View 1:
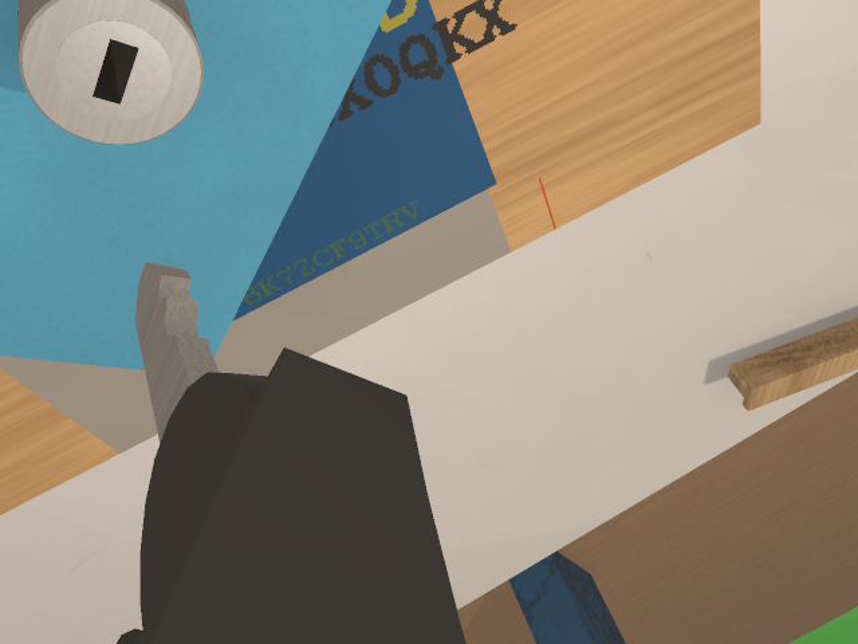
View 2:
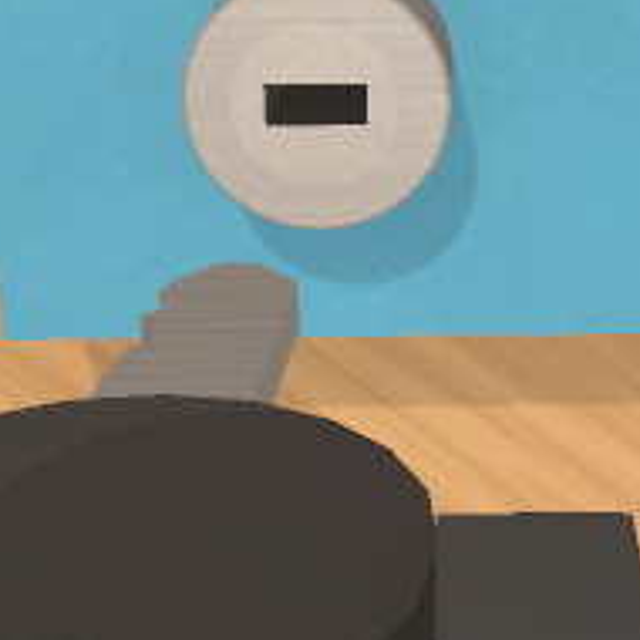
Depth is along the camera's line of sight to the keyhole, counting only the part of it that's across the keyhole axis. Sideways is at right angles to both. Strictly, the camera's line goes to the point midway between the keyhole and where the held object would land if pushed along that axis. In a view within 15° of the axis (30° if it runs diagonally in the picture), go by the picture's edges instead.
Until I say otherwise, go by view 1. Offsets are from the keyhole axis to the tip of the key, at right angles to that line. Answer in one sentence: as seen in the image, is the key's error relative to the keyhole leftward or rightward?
Its error is rightward.

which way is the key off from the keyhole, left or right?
right

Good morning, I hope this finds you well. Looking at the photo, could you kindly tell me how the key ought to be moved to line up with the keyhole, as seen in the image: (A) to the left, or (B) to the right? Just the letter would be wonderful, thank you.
A

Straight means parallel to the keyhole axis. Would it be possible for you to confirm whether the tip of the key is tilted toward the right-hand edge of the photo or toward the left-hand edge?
It is tilted toward the left-hand edge.
